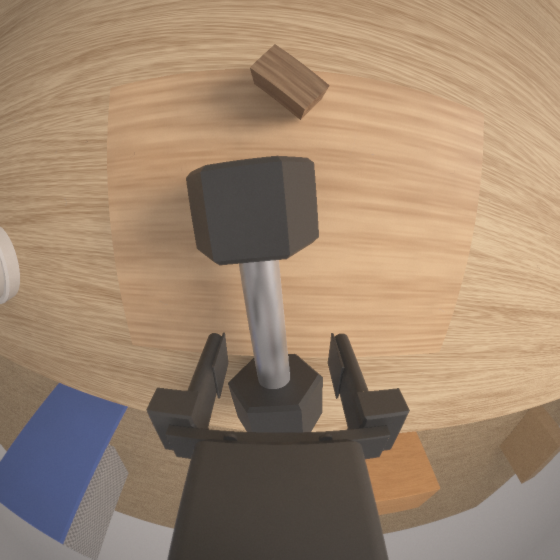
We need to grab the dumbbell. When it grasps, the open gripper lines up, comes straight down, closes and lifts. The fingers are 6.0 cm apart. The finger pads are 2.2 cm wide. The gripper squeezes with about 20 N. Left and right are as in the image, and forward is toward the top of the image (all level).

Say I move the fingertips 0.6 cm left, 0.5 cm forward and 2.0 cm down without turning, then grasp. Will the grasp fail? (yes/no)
yes
